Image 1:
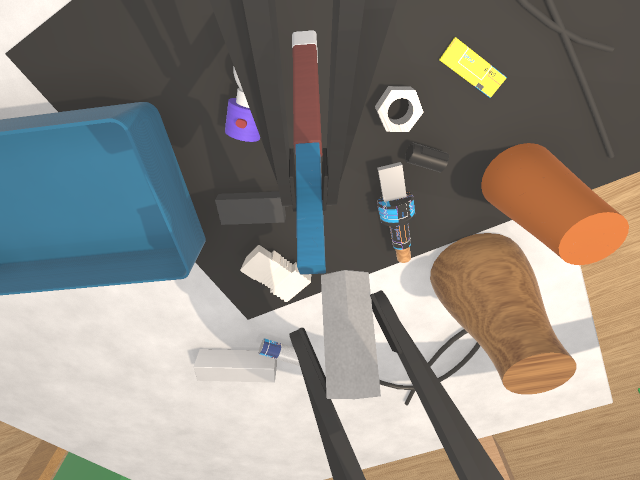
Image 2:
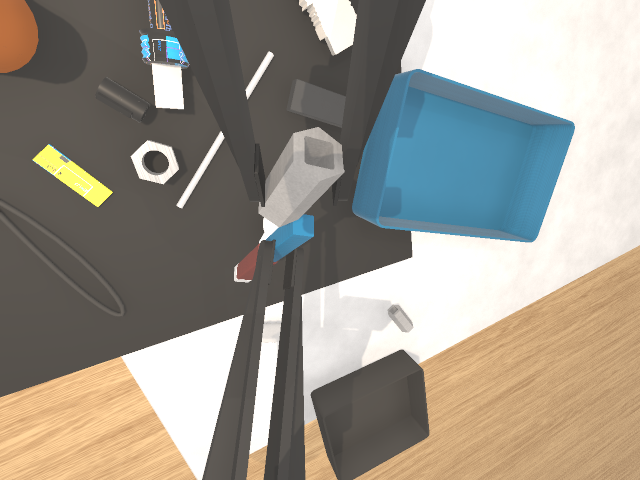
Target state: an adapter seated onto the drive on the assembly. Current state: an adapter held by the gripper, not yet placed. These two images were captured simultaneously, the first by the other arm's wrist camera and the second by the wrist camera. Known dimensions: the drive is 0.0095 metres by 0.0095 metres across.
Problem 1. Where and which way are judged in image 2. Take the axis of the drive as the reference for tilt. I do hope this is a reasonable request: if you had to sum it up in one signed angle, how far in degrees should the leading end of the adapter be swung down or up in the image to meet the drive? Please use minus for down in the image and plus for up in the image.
+3°
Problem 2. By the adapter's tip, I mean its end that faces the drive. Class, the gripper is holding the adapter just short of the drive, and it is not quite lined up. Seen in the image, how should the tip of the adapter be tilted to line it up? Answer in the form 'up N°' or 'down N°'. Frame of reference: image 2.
up 3°
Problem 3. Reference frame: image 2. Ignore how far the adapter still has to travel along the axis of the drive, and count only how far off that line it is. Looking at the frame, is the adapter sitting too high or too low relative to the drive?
Too high
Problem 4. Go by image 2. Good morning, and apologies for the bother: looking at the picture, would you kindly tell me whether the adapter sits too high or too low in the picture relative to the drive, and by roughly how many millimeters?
Too high, by 6.2 mm
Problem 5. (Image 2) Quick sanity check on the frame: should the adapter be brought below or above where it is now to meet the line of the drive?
Below
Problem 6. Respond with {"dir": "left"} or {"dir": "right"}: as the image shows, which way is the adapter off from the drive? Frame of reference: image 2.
{"dir": "left"}
